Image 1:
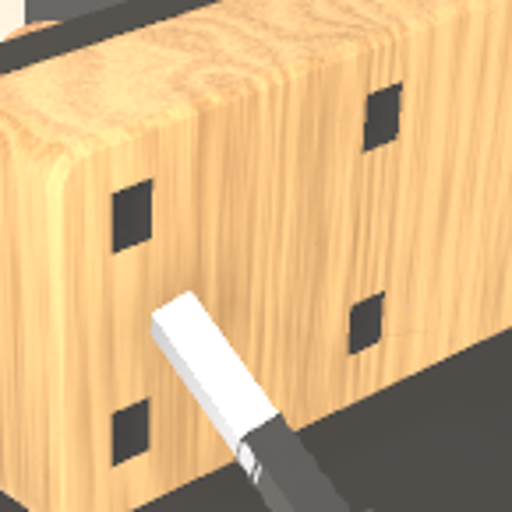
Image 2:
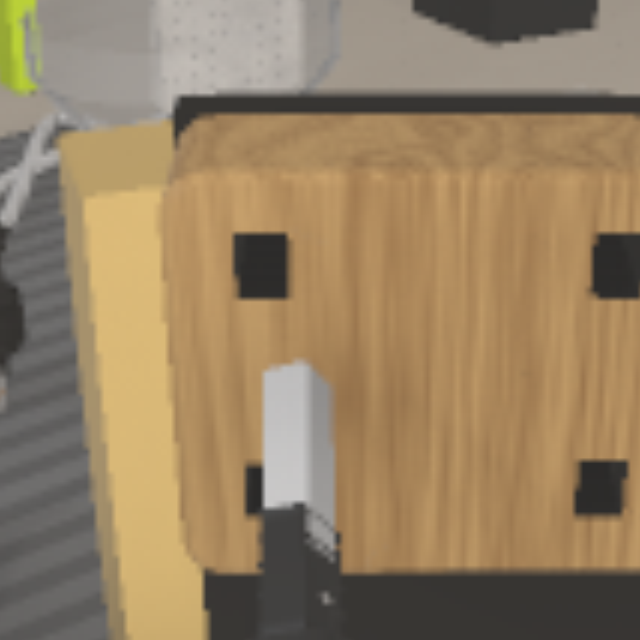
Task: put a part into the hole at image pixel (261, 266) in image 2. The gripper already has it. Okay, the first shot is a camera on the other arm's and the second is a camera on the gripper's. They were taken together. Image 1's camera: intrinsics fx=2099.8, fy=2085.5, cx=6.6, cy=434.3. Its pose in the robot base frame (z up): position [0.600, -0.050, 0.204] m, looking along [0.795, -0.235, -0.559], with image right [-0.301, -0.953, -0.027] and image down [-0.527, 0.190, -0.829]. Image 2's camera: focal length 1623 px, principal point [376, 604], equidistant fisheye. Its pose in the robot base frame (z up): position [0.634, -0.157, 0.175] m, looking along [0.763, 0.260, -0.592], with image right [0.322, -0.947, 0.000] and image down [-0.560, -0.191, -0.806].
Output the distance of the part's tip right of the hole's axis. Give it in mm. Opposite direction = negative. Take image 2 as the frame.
3.9
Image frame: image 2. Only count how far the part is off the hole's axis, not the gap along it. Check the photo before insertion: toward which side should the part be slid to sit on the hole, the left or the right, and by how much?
The left, 3.9 mm
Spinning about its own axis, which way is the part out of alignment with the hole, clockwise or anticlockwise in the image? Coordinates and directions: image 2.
It's out anticlockwise.
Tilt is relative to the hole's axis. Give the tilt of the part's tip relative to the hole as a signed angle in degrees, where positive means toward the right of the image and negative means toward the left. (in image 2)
-4°
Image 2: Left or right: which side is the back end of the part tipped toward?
Right
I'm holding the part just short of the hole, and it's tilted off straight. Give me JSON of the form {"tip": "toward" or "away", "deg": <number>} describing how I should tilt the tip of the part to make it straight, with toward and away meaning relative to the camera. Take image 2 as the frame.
{"tip": "away", "deg": 33}
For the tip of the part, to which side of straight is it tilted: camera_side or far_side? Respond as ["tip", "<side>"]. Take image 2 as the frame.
["tip", "camera_side"]
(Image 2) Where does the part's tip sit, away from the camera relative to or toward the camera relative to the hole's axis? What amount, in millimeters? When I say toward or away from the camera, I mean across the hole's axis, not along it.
9.5 mm away
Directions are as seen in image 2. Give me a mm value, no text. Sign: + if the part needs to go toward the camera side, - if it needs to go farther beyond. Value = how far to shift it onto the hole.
9.5
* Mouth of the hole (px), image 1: [131, 216]
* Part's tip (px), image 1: [169, 311]
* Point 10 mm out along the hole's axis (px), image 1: [209, 259]
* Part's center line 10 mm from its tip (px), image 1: [232, 401]
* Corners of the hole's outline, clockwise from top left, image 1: [110, 193], [152, 177], [152, 238], [110, 255]
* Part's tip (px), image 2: [298, 378]
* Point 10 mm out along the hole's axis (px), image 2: [255, 318]
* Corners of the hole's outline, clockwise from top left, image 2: [232, 234], [288, 233], [290, 297], [235, 298]
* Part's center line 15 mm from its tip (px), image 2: [300, 536]
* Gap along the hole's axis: 1.8 mm
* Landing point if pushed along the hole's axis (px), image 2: [299, 368]
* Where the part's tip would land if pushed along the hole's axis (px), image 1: [156, 303]
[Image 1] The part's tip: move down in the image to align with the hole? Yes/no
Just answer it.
No
